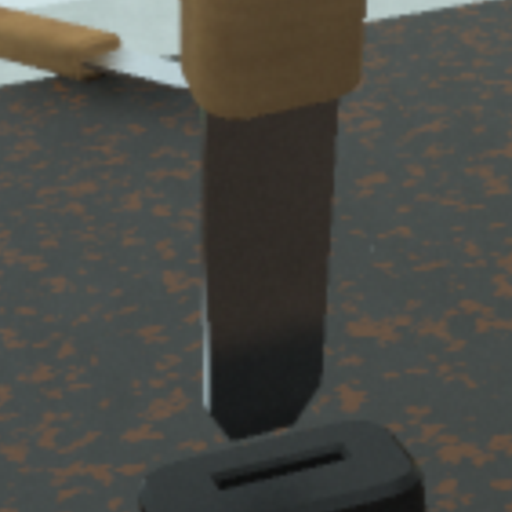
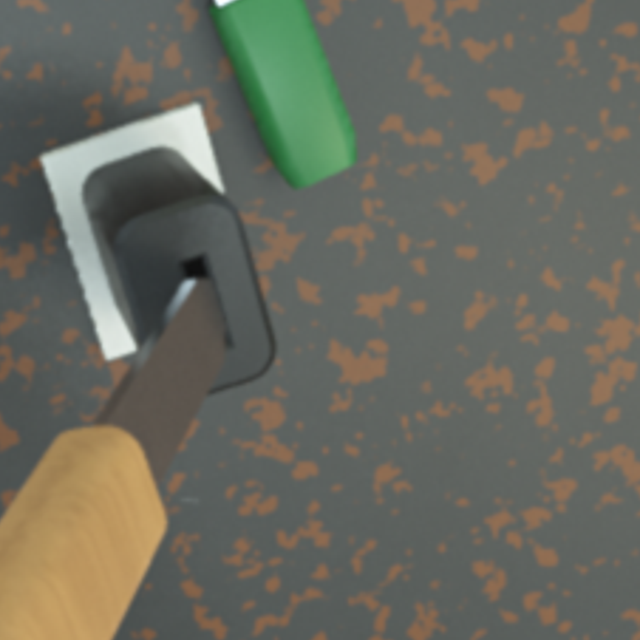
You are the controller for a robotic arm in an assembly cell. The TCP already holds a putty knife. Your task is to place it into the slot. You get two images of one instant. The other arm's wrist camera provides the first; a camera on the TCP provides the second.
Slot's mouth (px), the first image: (281, 465)
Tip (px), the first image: (261, 430)
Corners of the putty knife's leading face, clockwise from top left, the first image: (229, 435), (291, 419), (294, 425), (231, 441)
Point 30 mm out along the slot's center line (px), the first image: (253, 259)
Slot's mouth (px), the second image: (206, 305)
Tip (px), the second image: (215, 302)
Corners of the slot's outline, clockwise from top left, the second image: (183, 264), (203, 257), (229, 345), (209, 351)
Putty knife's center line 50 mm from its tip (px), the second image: (135, 441)
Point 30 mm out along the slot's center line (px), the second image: (245, 360)
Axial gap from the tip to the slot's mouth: 5.3 mm
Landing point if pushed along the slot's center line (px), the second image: (209, 294)
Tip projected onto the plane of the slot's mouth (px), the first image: (266, 466)

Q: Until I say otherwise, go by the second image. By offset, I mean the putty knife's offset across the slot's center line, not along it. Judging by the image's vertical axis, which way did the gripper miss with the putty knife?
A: Up

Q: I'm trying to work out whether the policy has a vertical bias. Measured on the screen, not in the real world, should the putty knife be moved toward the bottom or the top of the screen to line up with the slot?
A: Bottom

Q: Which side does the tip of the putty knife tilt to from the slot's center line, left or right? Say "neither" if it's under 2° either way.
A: Right

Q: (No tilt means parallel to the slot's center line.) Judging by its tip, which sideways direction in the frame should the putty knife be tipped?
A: Left

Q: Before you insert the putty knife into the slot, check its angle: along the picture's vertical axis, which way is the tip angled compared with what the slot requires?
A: Up

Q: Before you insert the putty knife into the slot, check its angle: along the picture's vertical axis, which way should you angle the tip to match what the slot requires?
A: Down

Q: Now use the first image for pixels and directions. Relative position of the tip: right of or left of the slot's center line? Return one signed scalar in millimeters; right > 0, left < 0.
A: -2.0

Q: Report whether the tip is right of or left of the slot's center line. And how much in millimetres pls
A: Left, 2.0 mm
